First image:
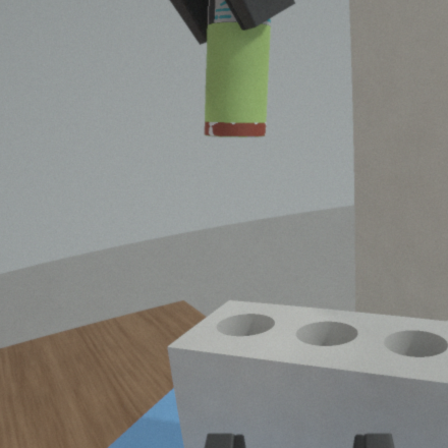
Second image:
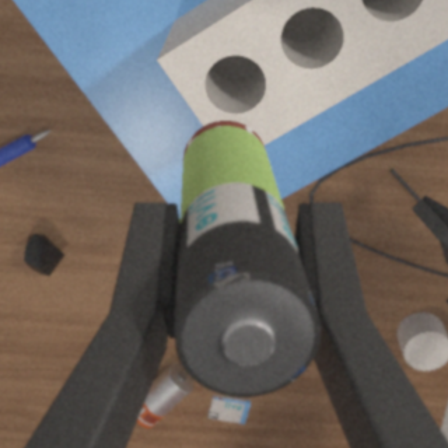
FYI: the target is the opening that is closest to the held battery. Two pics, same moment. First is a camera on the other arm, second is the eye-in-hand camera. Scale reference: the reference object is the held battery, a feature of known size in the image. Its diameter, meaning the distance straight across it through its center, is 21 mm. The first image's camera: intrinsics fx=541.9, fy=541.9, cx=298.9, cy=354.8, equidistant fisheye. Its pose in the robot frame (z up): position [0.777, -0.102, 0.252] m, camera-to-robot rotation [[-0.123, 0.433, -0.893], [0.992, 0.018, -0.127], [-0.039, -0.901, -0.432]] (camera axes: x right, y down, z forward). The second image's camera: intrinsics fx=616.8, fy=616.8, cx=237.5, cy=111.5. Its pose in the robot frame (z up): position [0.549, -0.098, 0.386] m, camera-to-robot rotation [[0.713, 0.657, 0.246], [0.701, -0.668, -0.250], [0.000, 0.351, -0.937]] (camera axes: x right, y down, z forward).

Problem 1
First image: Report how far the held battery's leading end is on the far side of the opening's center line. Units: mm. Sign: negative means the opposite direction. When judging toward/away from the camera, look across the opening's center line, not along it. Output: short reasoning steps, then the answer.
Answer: The first image: tip at (235, 135), opening at (245, 324)
The second image: tip at (224, 159), opening at (235, 85)
Let g be the gap along the axis, d the offset away from the first image's camera, and s the offset to the right in the first image
s ≈ 1.1 mm
In the first image it looks 64.9 mm out along the axis: 0.93 g + 0.37 d = 64.9
In the second image it looks -2.5 mm across the axis (right is positive): -0.87 d + 0.5 s = -2.5
Solving: g = 68.4 mm, d = 3.5 mm
So: 3.5
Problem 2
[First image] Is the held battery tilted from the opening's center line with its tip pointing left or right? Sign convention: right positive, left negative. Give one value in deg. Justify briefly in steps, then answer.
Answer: Tip at (235, 135)
30 mm back along its center line: (238, 50)
If it were straight, that would be at (230, 50)
The difference has a component of 7.8 px right
At about 3.0 px/mm, that's 7.8 / 3.0 = 2.6 mm
Its tail end leans asin(2.6 / 30) = 5° that way, so its tip points left
So: -5
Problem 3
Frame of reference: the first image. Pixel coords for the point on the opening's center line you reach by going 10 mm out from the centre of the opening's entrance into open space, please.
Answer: (243, 299)
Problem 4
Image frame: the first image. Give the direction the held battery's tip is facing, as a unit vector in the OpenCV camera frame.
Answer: [-0.05, 0.89, 0.45]
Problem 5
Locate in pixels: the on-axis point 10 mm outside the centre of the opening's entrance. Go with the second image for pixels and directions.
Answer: (235, 94)
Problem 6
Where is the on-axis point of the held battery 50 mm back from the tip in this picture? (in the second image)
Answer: (238, 264)
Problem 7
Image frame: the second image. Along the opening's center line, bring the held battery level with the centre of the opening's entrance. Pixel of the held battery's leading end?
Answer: (228, 77)
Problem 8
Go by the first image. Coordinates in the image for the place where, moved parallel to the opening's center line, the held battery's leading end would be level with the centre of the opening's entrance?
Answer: (248, 320)
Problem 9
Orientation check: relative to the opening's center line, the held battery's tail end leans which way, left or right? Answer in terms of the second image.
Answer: Right
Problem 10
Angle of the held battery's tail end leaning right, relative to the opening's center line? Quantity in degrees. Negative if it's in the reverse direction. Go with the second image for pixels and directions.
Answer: 4
